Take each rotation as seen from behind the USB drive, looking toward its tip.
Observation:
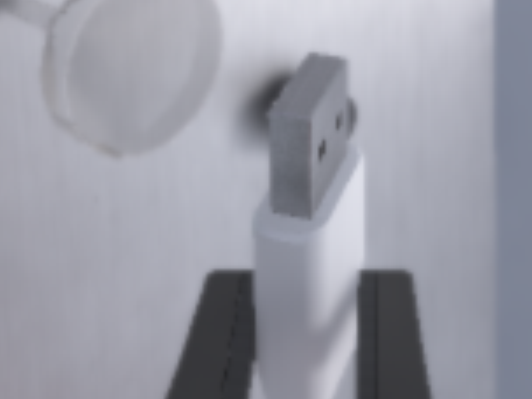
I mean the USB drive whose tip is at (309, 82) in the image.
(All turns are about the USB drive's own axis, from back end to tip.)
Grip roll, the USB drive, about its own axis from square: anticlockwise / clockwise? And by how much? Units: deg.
Anticlockwise, 16 deg
